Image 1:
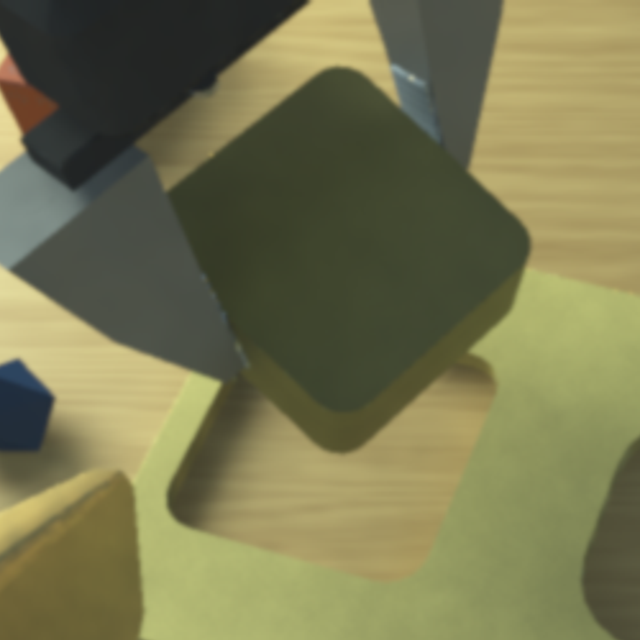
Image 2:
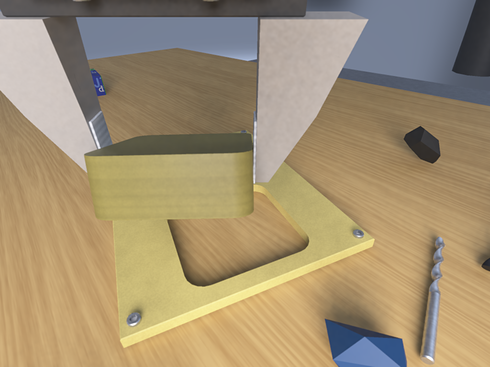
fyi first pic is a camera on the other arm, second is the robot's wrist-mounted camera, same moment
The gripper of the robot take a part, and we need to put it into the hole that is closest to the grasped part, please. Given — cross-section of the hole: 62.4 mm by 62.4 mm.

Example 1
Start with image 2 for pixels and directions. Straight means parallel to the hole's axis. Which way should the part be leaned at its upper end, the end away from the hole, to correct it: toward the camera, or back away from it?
Toward the camera
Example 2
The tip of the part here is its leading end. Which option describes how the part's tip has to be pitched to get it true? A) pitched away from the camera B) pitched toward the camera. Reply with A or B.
A
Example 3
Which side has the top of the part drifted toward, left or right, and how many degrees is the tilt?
Right, 3°
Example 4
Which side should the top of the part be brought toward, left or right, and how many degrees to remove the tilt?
Left, 3°
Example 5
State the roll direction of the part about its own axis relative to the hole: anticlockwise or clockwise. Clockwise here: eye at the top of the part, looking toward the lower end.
clockwise
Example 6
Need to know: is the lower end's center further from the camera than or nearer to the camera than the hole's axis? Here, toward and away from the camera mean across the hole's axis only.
nearer
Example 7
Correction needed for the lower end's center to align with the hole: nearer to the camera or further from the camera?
further
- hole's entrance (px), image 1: (334, 438)
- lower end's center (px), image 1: (339, 286)
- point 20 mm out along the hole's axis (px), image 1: (317, 387)
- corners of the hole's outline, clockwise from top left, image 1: (263, 301), (509, 362), (413, 592), (151, 517)
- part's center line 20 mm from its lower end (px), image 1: (342, 240)
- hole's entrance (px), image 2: (232, 224)
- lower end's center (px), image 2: (187, 192)
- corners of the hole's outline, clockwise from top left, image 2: (163, 207), (259, 181), (316, 245), (189, 293)
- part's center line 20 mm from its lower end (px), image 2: (183, 148)
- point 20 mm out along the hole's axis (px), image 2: (230, 194)
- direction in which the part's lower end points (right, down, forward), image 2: [0.02, 0.96, 0.28]
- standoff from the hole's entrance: 28.3 mm
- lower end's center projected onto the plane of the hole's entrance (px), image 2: (195, 238)
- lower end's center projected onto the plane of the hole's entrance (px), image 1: (361, 364)
